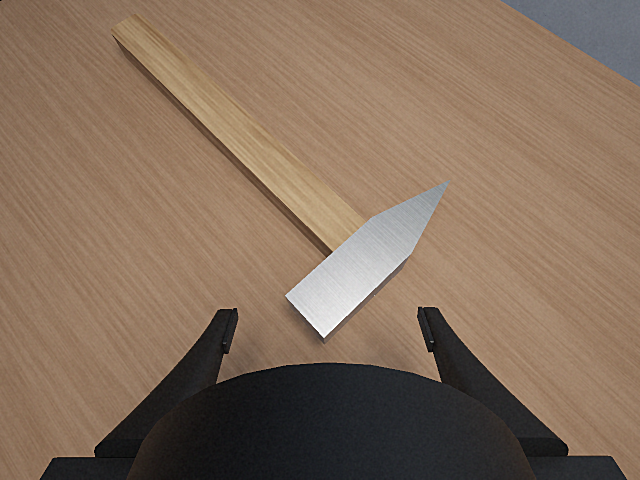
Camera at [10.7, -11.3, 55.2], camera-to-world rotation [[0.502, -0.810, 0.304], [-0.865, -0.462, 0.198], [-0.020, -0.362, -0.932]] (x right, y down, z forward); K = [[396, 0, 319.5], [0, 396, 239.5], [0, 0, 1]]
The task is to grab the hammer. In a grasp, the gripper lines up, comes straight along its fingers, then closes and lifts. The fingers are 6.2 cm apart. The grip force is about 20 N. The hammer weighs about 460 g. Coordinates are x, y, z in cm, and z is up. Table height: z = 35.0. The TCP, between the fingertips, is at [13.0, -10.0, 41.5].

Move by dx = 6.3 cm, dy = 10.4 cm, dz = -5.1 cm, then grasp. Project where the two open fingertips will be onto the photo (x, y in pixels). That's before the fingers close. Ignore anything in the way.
[169, 141] and [278, 140]

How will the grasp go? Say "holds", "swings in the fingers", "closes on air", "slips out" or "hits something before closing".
hits something before closing

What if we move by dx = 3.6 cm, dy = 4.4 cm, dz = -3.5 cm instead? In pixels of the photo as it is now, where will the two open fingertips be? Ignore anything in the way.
[220, 215] and [350, 213]

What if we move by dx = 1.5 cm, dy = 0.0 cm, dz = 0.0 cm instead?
[261, 276] and [435, 274]
